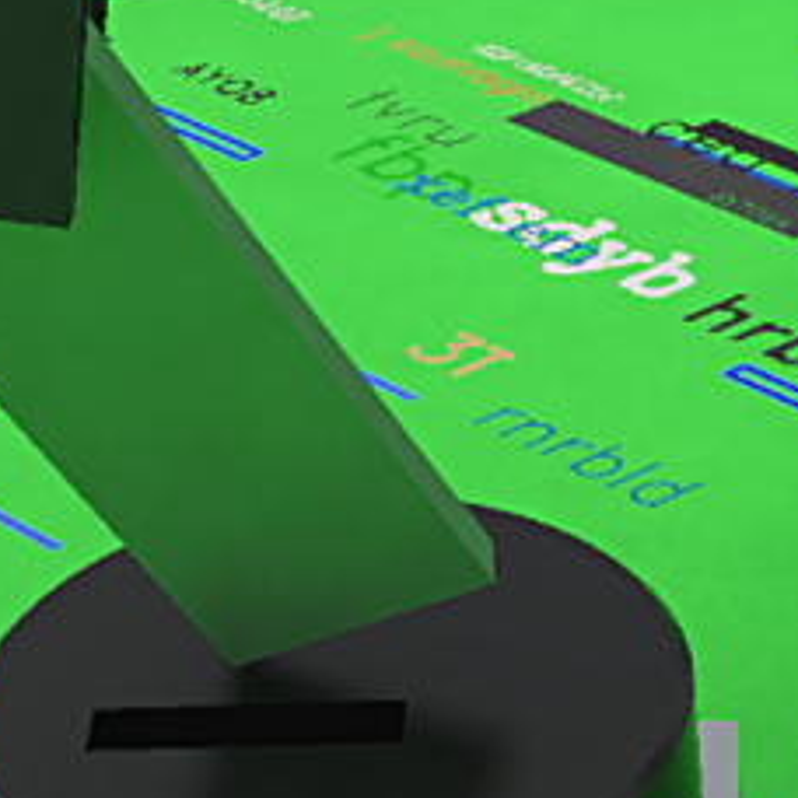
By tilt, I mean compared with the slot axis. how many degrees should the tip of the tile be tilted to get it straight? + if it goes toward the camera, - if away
+15°
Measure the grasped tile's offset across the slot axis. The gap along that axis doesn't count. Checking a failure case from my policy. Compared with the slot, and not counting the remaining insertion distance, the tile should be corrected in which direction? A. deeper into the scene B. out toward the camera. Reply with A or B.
B
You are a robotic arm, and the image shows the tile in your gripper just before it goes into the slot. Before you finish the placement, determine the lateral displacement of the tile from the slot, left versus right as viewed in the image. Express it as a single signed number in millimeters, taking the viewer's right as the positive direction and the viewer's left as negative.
+10.9 mm
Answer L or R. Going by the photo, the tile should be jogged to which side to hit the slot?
L
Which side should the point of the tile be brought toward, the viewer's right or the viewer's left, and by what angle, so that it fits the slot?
The viewer's left, 23°
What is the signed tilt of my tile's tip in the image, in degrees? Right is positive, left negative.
23°
